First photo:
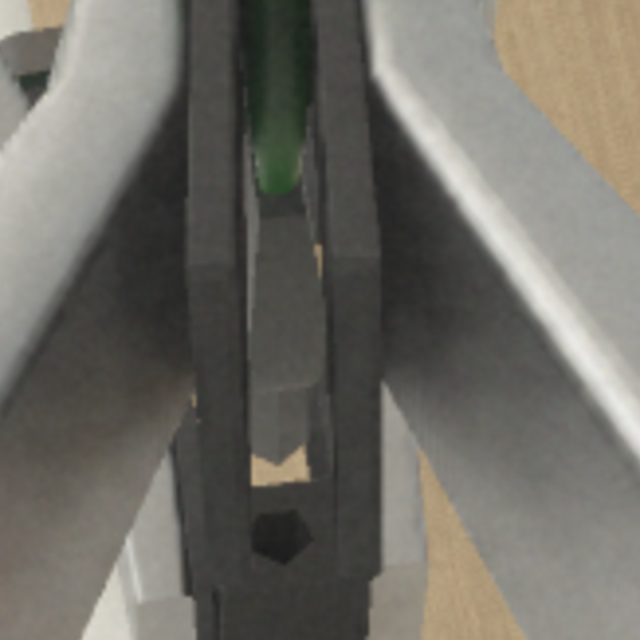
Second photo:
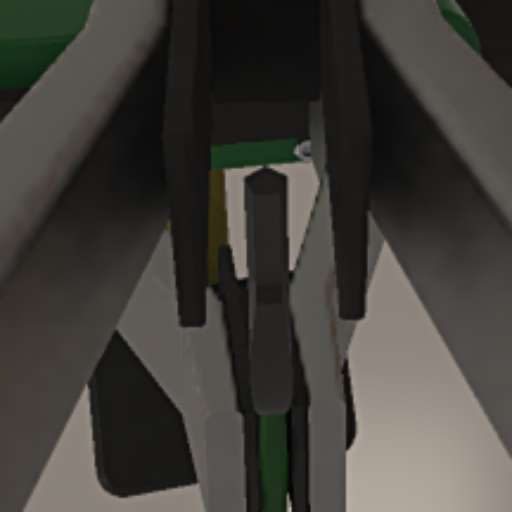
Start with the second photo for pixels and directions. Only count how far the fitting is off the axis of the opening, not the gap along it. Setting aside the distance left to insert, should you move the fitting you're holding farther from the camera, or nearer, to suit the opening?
Nearer
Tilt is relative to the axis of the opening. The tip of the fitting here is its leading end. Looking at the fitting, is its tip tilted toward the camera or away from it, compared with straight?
toward
